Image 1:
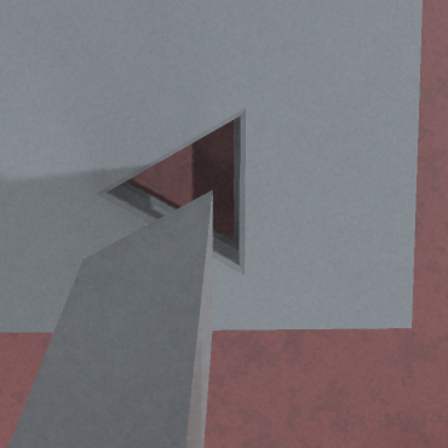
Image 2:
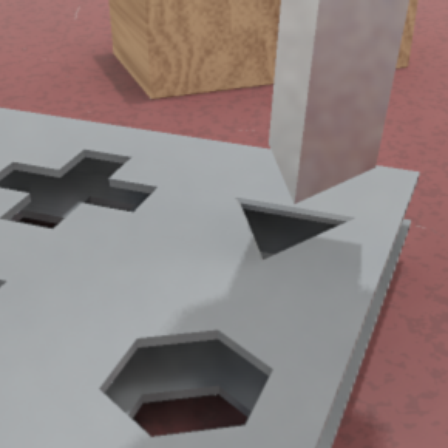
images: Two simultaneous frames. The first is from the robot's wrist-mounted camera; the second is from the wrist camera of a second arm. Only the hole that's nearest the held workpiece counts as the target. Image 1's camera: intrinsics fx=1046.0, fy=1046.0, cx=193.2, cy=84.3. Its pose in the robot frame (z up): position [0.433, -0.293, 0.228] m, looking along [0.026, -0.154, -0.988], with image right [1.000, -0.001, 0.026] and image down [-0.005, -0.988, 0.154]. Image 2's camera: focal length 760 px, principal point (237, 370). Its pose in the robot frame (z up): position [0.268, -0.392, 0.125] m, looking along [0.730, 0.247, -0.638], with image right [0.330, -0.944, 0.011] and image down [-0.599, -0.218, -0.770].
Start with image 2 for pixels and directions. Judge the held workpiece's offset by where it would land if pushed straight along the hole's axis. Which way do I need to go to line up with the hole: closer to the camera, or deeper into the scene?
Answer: Deeper into the scene.
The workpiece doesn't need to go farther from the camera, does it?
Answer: Yes, it does.
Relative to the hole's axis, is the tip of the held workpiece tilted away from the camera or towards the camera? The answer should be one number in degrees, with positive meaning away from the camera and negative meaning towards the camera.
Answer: 5
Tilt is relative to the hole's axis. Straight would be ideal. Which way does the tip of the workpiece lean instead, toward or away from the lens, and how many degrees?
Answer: Away from the lens, 5°
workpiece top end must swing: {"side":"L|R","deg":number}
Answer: {"side":"L","deg":3}
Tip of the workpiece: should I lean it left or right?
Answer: Right.
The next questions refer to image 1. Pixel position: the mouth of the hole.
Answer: (195, 193)
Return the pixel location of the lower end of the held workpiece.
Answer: (169, 260)
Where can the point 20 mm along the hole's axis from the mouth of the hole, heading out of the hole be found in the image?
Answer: (198, 222)
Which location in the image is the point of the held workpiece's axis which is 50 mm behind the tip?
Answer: (141, 405)
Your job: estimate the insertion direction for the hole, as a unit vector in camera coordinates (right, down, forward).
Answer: [-0.03, -0.15, 0.99]
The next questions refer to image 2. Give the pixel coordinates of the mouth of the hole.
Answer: (284, 223)
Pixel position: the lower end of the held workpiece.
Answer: (312, 171)
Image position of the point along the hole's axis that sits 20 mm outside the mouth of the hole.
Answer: (288, 150)
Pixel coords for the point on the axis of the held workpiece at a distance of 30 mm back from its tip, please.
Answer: (330, 42)
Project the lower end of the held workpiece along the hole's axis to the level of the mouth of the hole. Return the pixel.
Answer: (307, 238)
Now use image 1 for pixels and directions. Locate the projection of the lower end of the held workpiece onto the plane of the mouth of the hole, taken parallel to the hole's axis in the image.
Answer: (168, 231)
